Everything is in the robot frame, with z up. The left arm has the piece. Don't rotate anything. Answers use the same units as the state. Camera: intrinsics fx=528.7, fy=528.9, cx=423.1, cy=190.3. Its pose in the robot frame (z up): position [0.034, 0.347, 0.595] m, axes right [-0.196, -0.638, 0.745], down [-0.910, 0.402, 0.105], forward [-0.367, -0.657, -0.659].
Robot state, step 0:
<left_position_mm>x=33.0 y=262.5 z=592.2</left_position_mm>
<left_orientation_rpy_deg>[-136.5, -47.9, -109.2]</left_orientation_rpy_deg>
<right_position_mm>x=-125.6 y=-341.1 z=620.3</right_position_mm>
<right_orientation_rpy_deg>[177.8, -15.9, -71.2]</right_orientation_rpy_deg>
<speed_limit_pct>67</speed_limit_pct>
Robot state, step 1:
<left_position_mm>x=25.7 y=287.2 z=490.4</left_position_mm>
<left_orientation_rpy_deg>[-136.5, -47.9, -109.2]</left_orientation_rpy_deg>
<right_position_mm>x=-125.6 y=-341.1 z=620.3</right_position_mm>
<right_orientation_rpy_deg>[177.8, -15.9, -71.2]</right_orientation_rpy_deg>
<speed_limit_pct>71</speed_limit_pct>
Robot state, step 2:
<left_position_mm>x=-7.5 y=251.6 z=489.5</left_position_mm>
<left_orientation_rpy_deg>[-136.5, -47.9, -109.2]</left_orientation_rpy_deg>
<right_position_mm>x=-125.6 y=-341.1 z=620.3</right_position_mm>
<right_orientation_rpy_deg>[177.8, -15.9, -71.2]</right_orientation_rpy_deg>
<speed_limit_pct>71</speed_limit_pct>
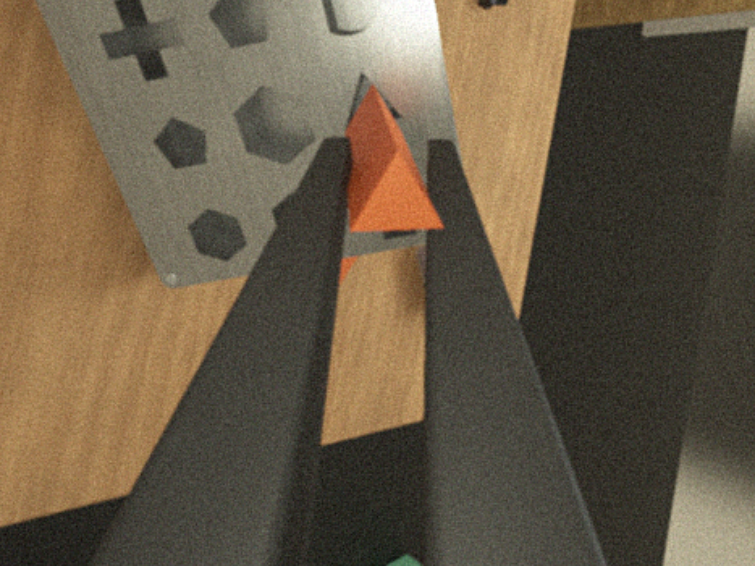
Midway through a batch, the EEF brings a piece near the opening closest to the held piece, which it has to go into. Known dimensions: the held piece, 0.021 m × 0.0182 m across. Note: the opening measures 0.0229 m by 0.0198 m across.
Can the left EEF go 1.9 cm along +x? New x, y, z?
x=11.5 y=251.6 z=489.5
